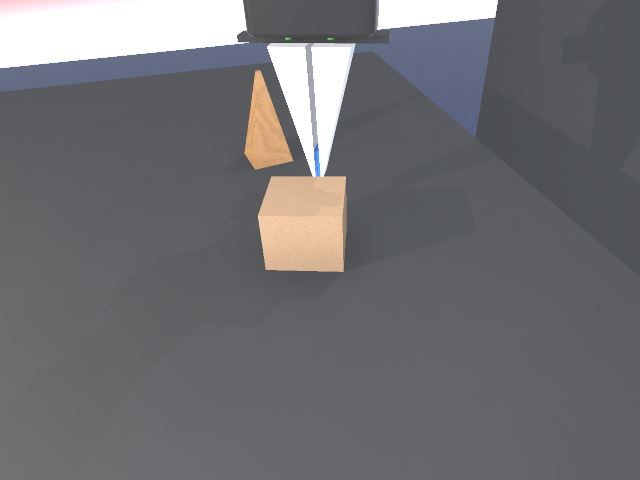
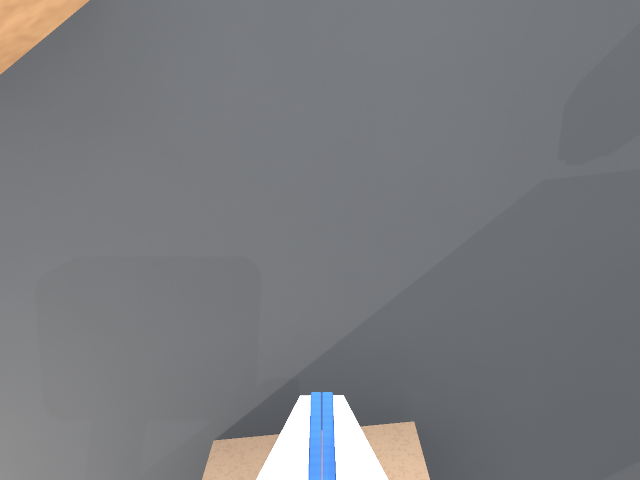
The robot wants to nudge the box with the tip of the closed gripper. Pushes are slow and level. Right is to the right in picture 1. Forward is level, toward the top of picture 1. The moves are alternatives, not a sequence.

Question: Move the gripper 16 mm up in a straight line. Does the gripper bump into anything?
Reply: No

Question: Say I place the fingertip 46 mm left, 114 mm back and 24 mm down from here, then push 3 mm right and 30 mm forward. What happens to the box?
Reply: It slides, and turns clockwise by about 15° (seen from above).

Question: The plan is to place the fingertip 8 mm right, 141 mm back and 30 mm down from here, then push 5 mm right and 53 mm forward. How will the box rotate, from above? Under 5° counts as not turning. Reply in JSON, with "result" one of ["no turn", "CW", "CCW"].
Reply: {"result": "CCW"}
